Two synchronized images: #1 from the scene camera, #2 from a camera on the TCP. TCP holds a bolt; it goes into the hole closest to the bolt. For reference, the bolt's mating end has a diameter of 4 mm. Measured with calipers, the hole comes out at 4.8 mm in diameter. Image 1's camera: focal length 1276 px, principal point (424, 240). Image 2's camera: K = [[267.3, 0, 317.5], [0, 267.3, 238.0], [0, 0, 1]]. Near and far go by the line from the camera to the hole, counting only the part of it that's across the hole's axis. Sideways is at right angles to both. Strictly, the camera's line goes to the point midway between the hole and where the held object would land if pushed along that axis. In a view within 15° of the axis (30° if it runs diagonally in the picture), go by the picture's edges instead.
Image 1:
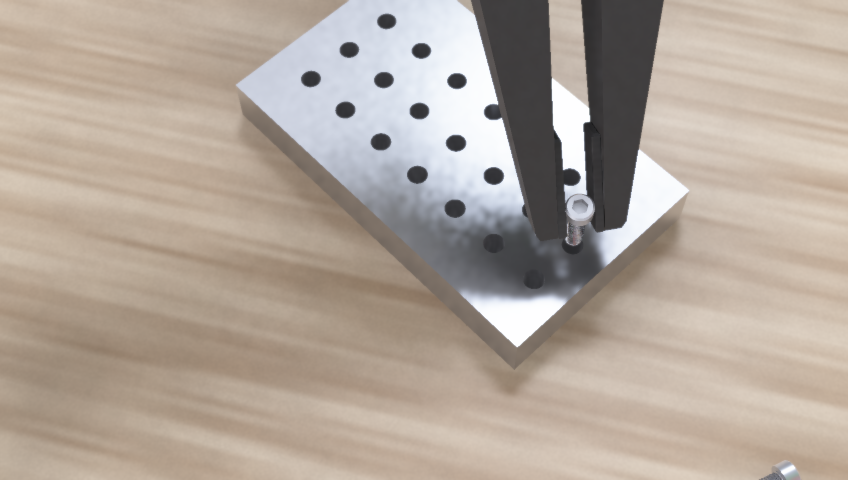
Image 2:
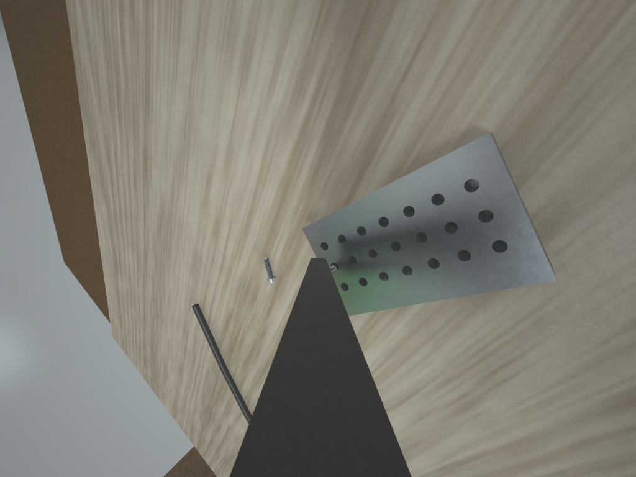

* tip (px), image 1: (573, 237)
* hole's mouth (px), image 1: (572, 244)
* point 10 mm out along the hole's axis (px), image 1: (576, 222)
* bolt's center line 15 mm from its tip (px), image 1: (578, 213)
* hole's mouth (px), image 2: (334, 266)
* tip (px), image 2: (334, 268)
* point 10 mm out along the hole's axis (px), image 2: (324, 274)
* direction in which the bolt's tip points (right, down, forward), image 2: [0.66, -0.24, 0.71]
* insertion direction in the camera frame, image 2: [0.55, -0.32, 0.77]
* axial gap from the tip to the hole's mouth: 0.002 m
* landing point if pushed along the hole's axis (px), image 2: (335, 267)
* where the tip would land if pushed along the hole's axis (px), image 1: (572, 241)
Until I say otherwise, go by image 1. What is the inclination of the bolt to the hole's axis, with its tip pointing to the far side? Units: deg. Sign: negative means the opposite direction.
8
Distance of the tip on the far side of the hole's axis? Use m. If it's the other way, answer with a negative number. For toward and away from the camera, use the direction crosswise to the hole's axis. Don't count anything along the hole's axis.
0.001
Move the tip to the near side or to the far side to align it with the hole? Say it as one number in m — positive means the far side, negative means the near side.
-0.001
